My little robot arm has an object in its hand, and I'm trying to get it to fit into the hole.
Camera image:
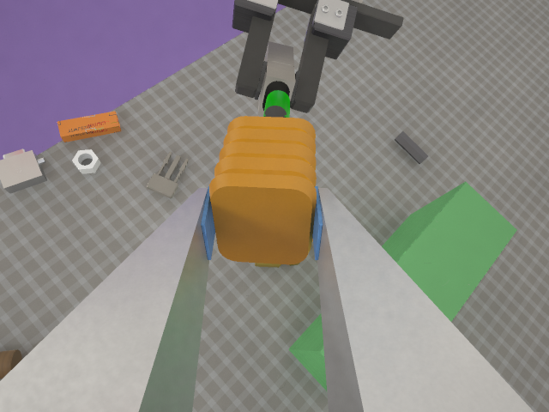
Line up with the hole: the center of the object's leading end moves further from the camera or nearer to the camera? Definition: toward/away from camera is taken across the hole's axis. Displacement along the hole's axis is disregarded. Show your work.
Tip at [278, 108], hole at [275, 99]
Gap along the axis ≈ 20.3 mm
Pushed straight in, it lands at [278, 89]
Its miss has a component of 9.7 px nearer to the camera
Scale that way ≈ 1.73 px/mm
Offset = 9.7 / 1.73 = 5.6 mm
=> further
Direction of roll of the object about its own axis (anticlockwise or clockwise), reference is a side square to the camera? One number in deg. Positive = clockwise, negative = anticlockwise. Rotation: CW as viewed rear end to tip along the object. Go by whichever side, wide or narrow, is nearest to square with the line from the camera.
-7
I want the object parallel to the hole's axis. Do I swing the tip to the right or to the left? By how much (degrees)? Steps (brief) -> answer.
Tip at [278, 108]
50 mm back along its center line: [270, 168]
If it were straight, that would be at [277, 169]
The difference has a component of 7.5 px to the left
At about 2.52 px/mm, that's 7.5 / 2.52 = 3.0 mm
Its rear end leans asin(3.0 / 50) = 3° that way, so its tip points to the right
=> left, 3 degrees
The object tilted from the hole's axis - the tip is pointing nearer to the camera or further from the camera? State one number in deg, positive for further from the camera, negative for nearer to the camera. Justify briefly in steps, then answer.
If it were straight, the object would be seen about 28° from end-on
It's seen about 28° from end-on
Its rear end leans 28 - 28 = 0°
=> 0
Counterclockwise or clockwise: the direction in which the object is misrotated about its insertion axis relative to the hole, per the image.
counterclockwise
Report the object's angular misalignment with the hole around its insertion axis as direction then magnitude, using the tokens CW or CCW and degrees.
CCW 13
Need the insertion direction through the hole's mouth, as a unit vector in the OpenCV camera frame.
[0.01, -0.68, 0.73]
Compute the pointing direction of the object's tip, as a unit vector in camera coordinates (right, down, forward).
[0.07, -0.67, 0.74]
